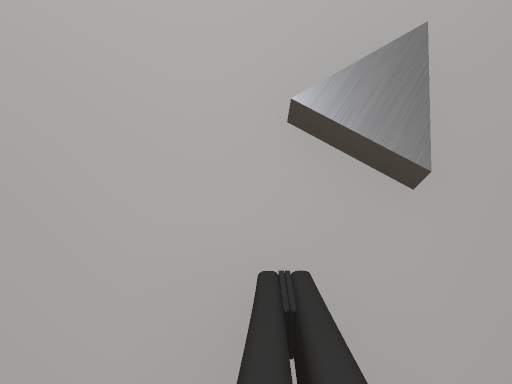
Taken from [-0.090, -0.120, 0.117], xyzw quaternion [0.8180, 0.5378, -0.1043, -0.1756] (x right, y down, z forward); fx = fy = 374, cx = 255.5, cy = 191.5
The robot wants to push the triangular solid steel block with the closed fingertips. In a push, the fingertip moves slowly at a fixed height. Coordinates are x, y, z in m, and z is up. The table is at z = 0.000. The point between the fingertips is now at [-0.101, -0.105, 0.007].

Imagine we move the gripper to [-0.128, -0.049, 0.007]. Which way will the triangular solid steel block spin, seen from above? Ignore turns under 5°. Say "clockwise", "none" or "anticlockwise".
anticlockwise

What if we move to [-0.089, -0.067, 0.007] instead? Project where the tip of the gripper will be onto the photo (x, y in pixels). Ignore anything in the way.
[417, 278]

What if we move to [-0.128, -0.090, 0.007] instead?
[289, 196]
